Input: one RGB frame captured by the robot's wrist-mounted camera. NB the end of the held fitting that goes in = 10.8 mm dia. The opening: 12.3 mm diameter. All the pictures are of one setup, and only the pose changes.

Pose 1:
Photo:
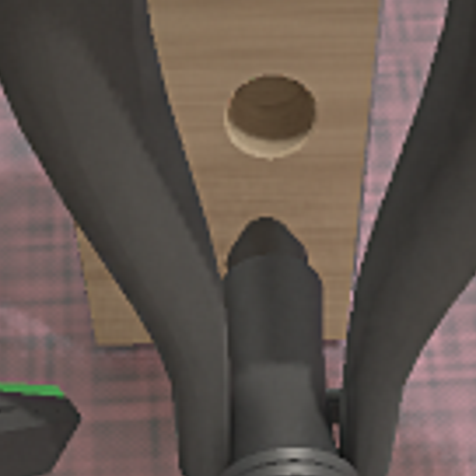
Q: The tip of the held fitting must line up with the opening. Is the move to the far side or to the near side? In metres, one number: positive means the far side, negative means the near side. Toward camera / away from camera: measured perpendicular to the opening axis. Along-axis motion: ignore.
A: 0.0002
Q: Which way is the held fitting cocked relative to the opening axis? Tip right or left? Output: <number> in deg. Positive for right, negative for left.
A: -2
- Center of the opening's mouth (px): (271, 118)

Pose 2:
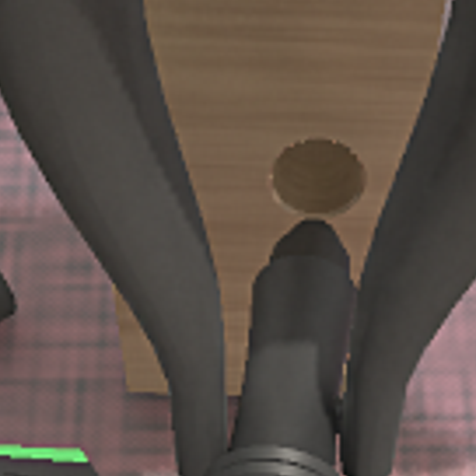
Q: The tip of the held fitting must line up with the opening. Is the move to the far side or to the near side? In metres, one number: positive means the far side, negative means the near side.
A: -0.0006
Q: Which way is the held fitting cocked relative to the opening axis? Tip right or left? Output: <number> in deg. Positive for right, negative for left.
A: 5
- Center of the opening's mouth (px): (316, 180)

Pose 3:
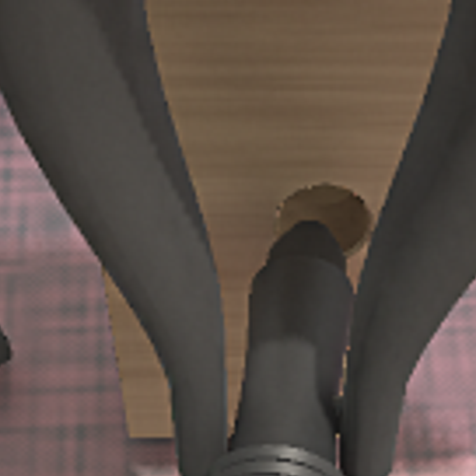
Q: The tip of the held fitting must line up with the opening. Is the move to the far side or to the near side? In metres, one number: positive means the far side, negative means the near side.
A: -0.0015
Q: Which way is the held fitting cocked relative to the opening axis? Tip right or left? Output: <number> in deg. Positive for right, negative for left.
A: 7
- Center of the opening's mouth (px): (322, 226)

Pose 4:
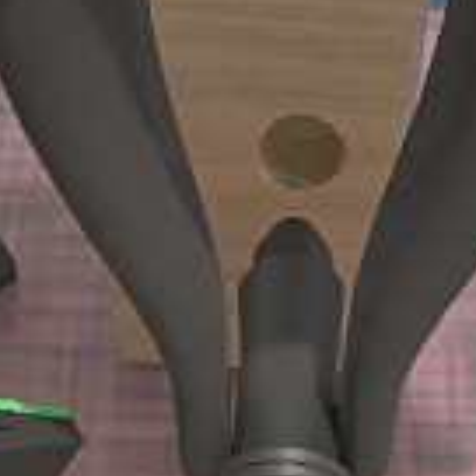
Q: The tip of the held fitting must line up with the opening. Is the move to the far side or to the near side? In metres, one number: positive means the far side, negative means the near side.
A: 0.0027
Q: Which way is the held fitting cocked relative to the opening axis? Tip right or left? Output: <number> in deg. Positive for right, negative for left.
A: -2
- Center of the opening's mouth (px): (300, 155)

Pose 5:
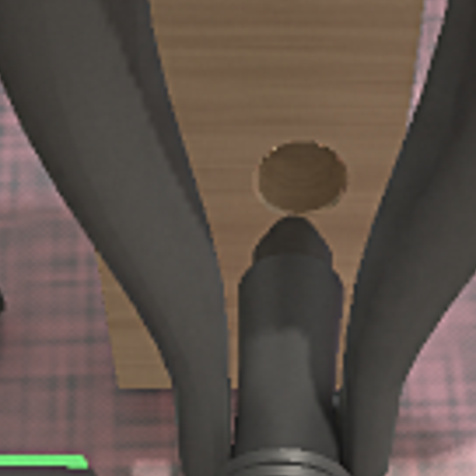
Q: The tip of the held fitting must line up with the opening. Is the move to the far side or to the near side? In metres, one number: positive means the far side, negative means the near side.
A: 0.0030
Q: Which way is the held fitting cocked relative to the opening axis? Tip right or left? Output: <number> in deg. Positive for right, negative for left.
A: 2
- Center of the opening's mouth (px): (300, 181)

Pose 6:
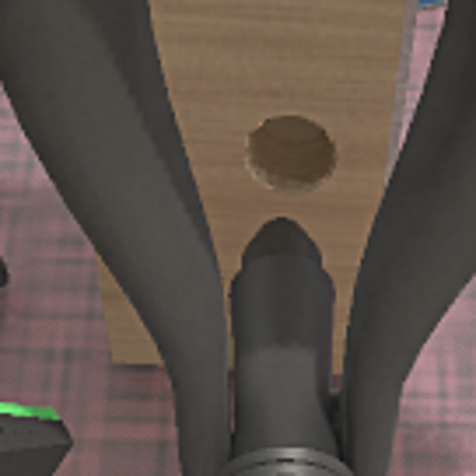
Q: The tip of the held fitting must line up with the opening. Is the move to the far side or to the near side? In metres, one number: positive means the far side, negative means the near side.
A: 0.0025
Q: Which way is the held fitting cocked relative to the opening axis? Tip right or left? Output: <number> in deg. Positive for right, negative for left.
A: -4
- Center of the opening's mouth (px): (290, 156)

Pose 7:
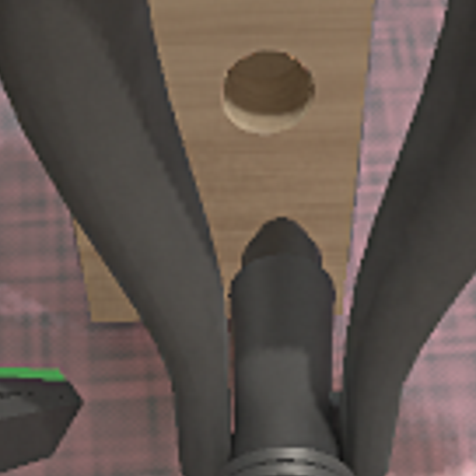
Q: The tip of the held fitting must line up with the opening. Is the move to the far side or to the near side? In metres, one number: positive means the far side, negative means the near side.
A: -0.0014
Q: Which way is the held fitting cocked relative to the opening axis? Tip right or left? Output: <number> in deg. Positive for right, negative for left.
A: 2
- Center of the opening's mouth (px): (267, 93)

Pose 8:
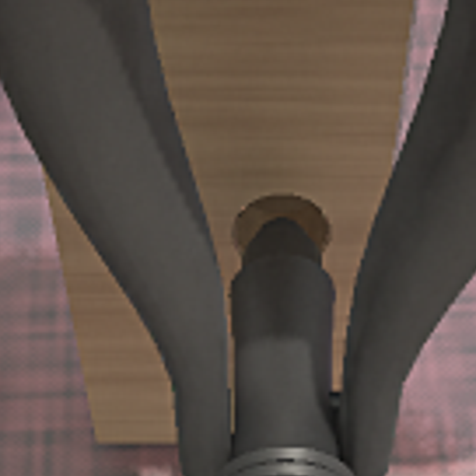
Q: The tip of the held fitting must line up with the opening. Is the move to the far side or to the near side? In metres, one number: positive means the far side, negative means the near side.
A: 0.0000
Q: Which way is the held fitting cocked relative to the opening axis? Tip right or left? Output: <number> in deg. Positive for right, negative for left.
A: 0
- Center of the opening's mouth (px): (281, 234)
